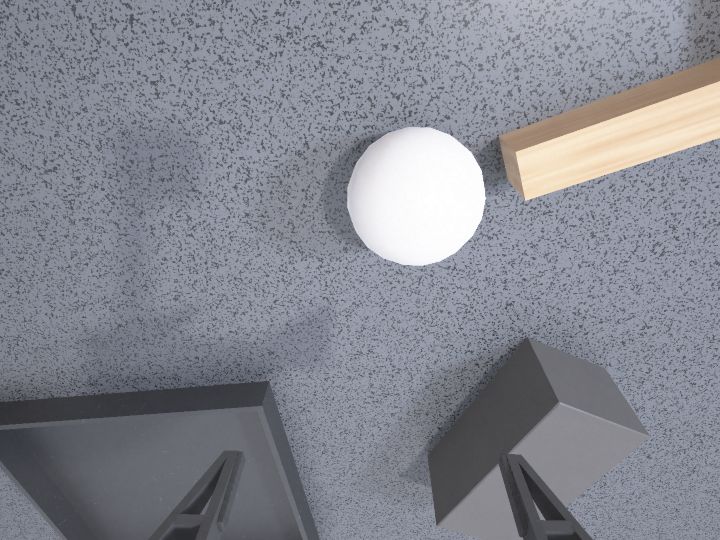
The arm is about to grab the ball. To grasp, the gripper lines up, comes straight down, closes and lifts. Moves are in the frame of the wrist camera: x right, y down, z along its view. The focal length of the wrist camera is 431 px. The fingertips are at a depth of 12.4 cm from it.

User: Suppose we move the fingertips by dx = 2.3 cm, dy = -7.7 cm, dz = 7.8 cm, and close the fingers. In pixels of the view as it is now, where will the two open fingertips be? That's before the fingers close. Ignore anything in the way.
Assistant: [337, 221] and [493, 221]

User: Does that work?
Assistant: No

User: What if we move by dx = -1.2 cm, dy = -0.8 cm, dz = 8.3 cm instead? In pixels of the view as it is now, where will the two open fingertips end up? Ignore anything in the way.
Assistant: [265, 364] and [417, 365]

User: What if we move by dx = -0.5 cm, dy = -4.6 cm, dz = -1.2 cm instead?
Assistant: [215, 299] and [495, 300]

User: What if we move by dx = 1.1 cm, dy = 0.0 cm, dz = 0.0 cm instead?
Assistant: [282, 455] and [537, 459]
